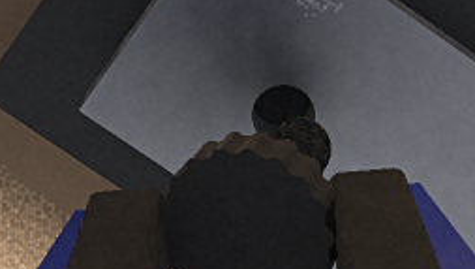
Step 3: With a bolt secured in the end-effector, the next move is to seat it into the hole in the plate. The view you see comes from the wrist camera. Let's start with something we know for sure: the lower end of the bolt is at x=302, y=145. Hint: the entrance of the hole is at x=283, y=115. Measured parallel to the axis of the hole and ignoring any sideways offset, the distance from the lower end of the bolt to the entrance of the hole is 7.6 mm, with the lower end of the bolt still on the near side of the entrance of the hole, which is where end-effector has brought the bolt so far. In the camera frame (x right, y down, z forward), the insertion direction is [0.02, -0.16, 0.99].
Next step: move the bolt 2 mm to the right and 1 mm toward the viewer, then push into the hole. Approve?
Not yet. That move goes the wrong way. Swing the bolt's back end 16 degrees to the right and 4 degrees away from the viewer, pivoting on its tip. Shift the bolt 2 mm to the left and 1 mm toward the viewer. Then push it straight in.
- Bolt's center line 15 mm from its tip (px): x=273, y=190
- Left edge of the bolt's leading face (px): x=274, y=146
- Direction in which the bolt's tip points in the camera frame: [0.30, -0.13, 0.94]
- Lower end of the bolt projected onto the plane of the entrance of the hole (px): x=299, y=123
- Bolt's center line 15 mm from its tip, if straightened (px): x=311, y=196
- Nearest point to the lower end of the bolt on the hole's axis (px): x=286, y=136
